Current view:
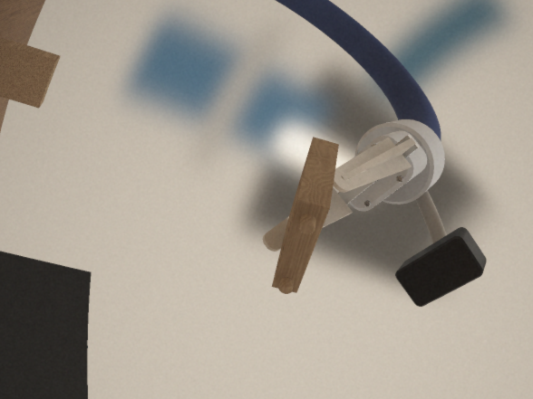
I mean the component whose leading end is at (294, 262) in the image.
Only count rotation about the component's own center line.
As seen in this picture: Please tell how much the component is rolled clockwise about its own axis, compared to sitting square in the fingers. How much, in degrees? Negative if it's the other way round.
-23.7
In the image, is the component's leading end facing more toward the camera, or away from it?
Toward
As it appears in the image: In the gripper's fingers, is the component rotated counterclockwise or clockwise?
Counterclockwise
